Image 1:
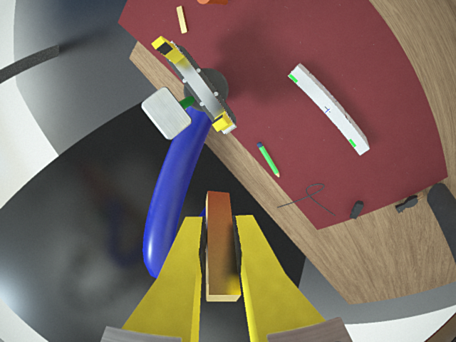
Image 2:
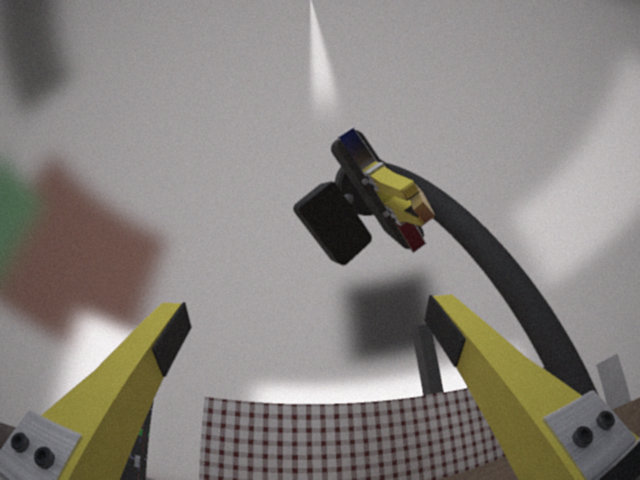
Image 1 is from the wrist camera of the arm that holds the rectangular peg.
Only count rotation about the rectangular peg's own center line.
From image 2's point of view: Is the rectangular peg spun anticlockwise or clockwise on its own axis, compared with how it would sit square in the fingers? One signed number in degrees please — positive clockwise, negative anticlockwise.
-11
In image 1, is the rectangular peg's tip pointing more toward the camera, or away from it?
away
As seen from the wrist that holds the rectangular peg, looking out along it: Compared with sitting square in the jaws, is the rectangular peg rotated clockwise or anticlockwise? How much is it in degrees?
11° clockwise
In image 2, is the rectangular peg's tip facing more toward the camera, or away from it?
toward
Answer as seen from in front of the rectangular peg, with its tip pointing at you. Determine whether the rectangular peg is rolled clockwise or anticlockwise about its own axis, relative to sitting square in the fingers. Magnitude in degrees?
11° anticlockwise
